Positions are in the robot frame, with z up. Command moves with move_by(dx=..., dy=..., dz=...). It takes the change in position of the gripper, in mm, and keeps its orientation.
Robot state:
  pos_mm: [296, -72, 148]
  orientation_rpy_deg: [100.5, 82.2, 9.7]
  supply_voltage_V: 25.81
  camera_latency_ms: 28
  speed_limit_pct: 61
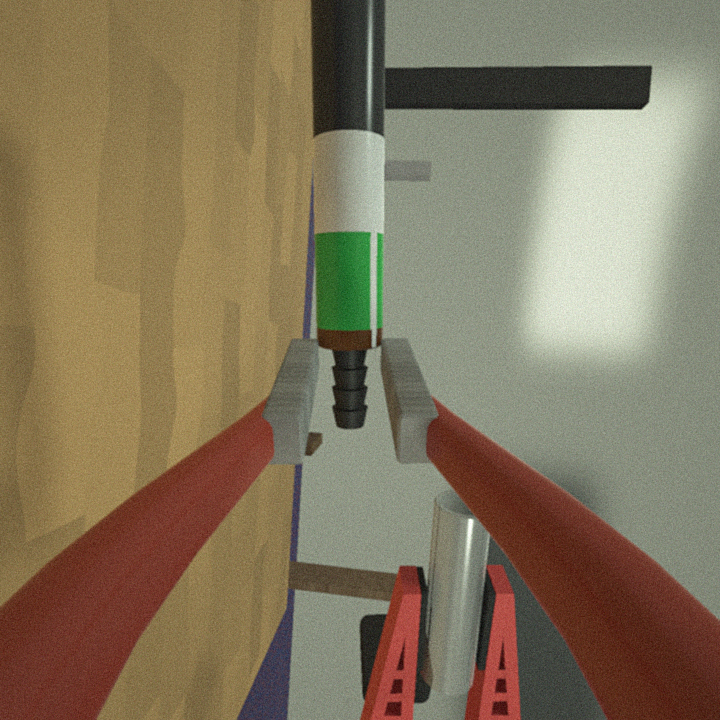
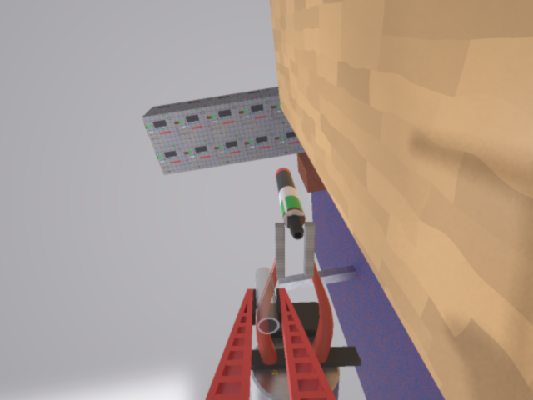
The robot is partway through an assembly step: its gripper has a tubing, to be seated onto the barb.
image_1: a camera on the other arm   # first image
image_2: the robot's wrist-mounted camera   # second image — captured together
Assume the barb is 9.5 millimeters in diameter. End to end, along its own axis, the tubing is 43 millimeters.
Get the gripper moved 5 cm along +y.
move_by(dx=0, dy=50, dz=0)
